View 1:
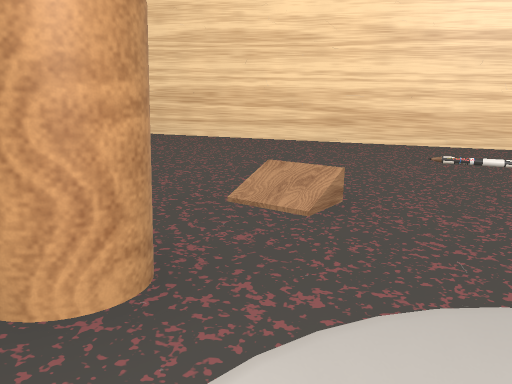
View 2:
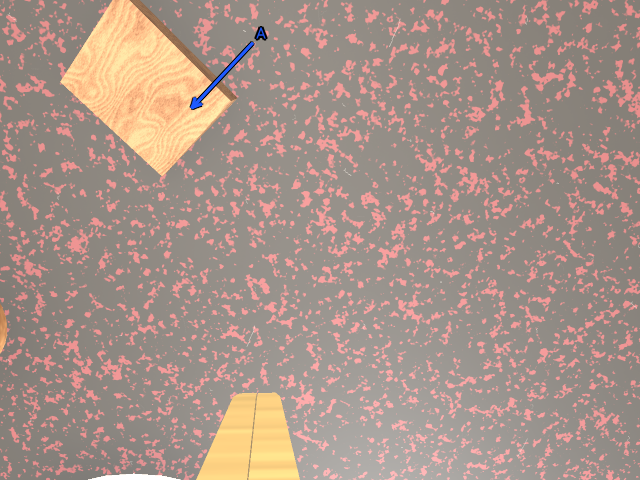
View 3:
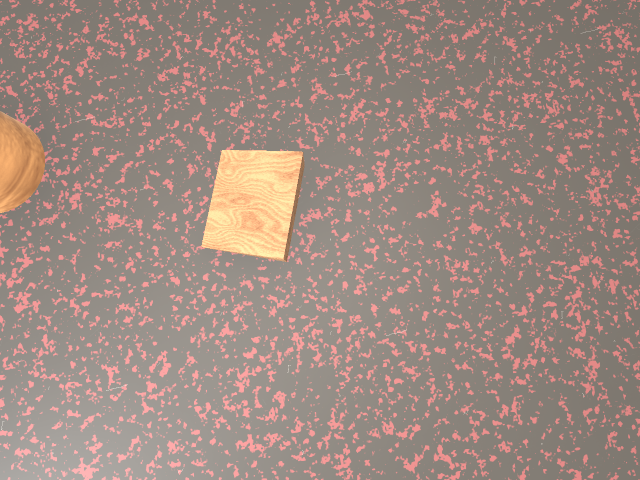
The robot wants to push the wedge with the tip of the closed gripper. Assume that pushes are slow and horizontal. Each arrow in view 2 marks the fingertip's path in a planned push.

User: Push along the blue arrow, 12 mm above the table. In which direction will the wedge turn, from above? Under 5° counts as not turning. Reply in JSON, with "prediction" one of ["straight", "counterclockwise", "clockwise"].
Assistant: {"prediction": "clockwise"}
